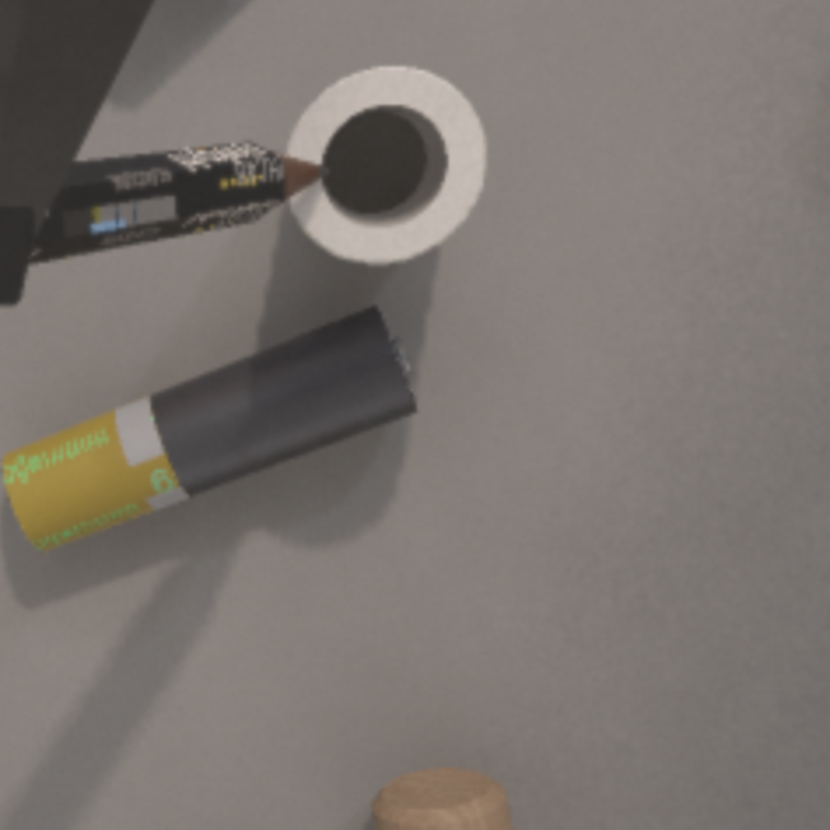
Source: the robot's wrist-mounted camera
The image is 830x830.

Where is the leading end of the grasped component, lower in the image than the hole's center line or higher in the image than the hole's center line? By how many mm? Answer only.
lower, 0.5 mm
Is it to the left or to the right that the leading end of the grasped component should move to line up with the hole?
right
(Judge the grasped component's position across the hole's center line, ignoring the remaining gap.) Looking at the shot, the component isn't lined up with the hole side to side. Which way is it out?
Left
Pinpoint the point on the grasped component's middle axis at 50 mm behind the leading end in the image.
[120, 202]
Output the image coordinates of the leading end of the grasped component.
[325, 171]
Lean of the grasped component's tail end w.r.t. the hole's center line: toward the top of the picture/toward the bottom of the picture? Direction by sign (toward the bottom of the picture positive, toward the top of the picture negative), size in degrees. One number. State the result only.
3
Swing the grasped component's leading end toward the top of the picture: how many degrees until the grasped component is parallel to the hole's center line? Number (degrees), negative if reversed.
-3
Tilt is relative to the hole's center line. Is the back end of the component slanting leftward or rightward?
It slants leftward.
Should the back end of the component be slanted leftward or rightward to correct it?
It should be slanted rightward.
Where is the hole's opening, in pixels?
[383, 166]
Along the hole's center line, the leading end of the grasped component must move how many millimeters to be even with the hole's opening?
Unclear when looking along the axis: probably 0 to 15 mm. A side view would help.
